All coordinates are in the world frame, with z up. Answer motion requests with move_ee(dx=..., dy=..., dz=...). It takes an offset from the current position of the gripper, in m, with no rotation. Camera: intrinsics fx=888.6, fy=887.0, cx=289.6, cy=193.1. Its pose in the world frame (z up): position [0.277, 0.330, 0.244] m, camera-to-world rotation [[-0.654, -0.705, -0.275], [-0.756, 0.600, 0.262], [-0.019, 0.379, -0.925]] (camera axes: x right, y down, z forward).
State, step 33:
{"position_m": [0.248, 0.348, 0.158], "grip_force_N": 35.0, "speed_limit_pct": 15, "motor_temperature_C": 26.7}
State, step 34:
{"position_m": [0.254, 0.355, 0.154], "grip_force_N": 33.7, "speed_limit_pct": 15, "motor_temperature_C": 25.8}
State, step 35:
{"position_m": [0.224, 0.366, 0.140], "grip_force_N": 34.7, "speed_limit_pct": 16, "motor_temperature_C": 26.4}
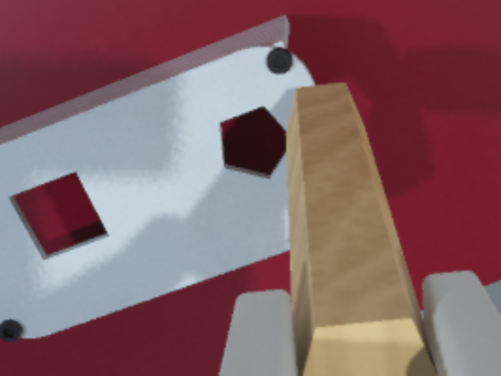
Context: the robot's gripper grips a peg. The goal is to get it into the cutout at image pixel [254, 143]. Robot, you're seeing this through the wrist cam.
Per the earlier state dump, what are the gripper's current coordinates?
[0.224, 0.366, 0.140]
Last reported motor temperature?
26.4 C
